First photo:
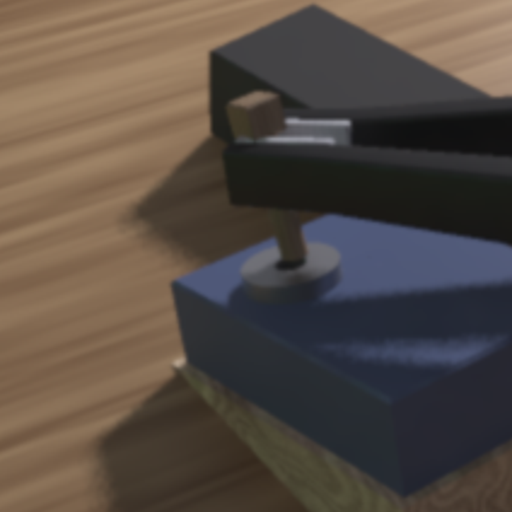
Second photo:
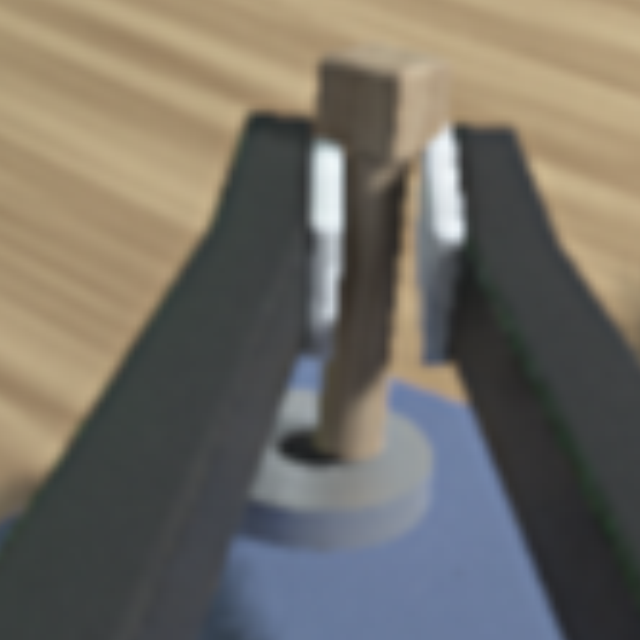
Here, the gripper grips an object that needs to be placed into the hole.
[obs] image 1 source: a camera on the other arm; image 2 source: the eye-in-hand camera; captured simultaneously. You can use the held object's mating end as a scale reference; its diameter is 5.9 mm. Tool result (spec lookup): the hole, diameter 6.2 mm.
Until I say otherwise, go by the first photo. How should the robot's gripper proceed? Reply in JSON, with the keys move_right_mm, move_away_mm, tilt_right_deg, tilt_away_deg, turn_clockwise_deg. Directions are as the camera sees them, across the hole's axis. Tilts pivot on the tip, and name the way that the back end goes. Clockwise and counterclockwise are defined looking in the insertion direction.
{"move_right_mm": -1.3, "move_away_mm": -2.7, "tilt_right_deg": 5, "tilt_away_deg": -4, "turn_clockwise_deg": 0}
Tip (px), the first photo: (294, 255)
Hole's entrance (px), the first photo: (290, 263)
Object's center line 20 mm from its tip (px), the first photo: (270, 166)
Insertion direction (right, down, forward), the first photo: [0.16, 0.94, 0.31]
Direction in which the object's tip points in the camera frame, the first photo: [0.25, 0.93, 0.25]
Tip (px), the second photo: (347, 445)
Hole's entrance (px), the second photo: (312, 447)
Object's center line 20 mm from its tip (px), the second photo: (369, 226)
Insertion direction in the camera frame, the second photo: [-0.09, 0.98, 0.20]
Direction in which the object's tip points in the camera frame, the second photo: [-0.10, 0.99, 0.09]
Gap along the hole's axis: 0.5 mm
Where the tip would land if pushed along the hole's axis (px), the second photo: (347, 449)
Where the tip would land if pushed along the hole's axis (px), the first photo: (295, 257)
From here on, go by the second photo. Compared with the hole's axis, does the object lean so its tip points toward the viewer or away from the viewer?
Toward
